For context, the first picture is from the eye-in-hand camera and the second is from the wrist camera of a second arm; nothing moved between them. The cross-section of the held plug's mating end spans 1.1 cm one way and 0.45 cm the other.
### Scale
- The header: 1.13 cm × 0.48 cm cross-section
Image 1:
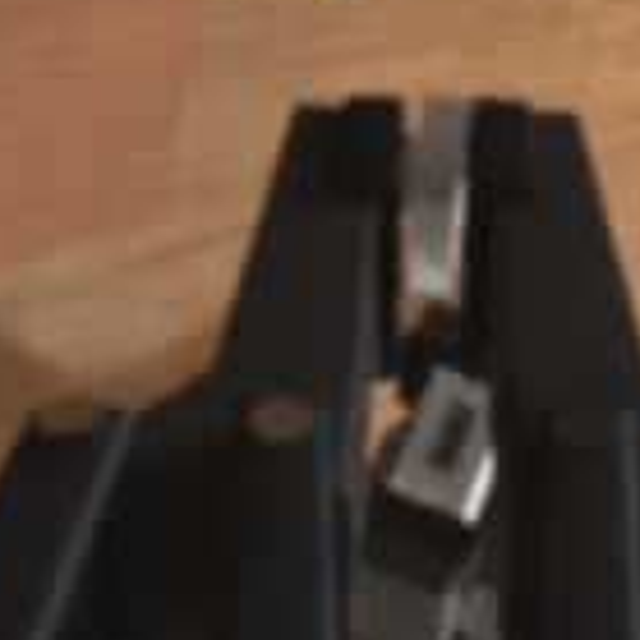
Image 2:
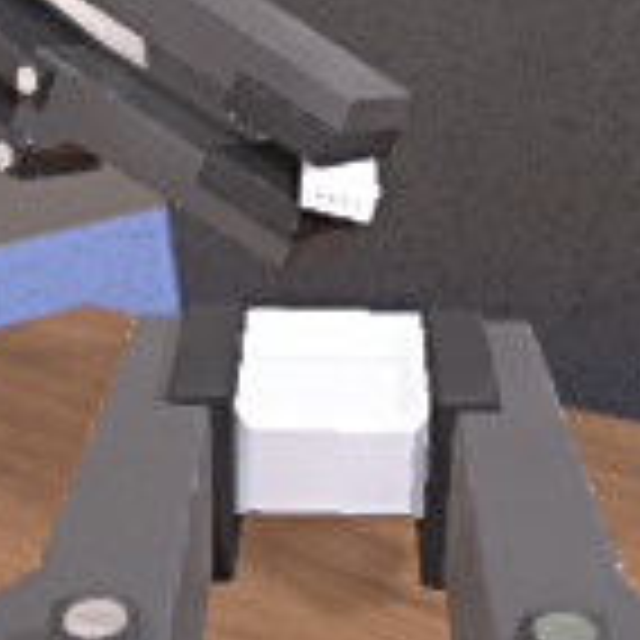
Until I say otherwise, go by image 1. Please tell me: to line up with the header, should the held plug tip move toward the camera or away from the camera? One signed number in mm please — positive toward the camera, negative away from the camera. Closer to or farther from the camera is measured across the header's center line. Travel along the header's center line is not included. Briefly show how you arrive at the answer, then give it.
Image 1: tip at (435, 249), header at (451, 436)
Image 2: tip at (338, 201), header at (332, 361)
Let g be the gap along the axis, d the offset away from image 1's camera, and s the offset to the right in image 1
s ≈ -3.5 mm
In image 1 it looks 21.0 mm out along the axis: 0.31 g + 0.95 d + 0.02 s = 21.0
In image 2 it looks 25.0 mm out along the axis: 0.46 g - 0.29 d + 0.84 s = 25.0
Solving: g = 62.0 mm, d = 2.0 mm
=> 2.0

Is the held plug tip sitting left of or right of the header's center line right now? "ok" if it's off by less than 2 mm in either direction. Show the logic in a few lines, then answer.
Tip at (435, 249), header at (451, 436)
Gap along the axis ≈ 62.0 mm
Pushed straight in, it lands at (429, 424)
Its miss has a component of 23.0 px left
Scale that way ≈ 6.53 px/mm
Offset = 23.0 / 6.53 = 3.5 mm
=> Left

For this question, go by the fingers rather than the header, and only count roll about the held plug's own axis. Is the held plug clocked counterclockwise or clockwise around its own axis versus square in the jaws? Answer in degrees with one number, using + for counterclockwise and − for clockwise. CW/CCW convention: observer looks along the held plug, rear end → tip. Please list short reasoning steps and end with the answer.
Across its tip, its midline runs from (416, 246) to (454, 252)
Square in the fingers, that would run from (416, 249) to (455, 250)
So it's rolled about 7° clockwise
=> -7

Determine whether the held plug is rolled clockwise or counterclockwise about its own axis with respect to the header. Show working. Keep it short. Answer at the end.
Across its tip, its midline runs from (416, 246) to (454, 252)
Matched to the header, that would run from (418, 243) to (453, 256)
So it's rolled about 13° counterclockwise
=> Counterclockwise

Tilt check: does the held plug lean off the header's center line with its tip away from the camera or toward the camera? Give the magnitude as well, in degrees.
0°
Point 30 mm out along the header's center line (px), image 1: (457, 364)
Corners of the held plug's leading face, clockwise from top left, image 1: (423, 205), (461, 210), (448, 295), (409, 289)
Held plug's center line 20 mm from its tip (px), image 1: (439, 167)
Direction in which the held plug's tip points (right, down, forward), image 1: [0.00, 0.53, 0.85]
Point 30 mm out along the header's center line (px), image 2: (334, 259)
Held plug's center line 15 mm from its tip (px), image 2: (338, 169)
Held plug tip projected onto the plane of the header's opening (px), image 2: (336, 390)
